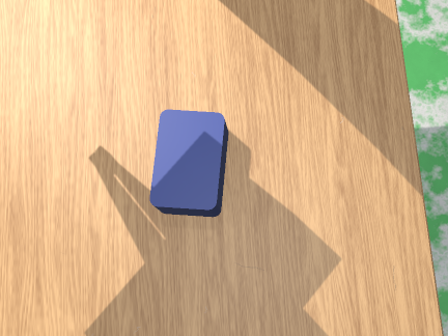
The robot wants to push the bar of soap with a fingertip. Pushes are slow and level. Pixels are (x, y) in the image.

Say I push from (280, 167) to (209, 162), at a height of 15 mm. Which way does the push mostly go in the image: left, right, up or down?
left

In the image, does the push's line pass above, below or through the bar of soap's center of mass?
Through it

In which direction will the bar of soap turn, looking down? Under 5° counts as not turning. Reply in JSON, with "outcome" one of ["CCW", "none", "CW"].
{"outcome": "none"}
